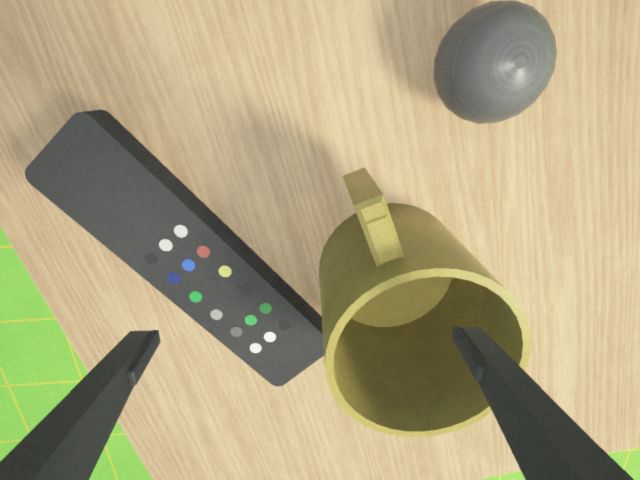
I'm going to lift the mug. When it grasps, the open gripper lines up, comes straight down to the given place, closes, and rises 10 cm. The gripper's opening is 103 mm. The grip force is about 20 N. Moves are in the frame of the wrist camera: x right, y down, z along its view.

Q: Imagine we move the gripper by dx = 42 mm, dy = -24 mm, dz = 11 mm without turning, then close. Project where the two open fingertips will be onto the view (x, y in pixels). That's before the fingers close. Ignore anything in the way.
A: [283, 264] and [552, 262]

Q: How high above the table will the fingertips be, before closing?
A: 82 mm

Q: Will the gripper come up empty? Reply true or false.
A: true
